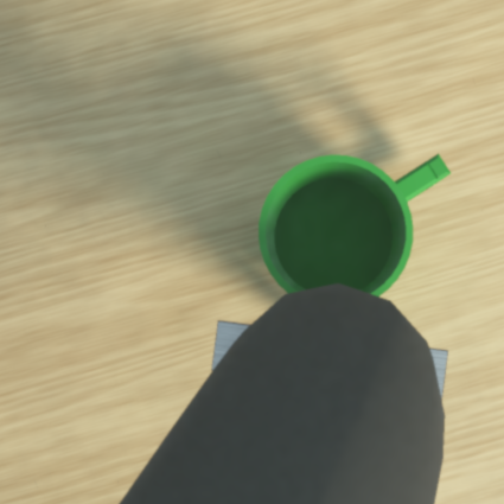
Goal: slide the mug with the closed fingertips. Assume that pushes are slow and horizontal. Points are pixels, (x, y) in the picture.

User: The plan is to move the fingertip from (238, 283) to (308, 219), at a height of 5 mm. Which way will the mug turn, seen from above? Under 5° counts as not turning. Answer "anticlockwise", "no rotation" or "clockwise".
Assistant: clockwise
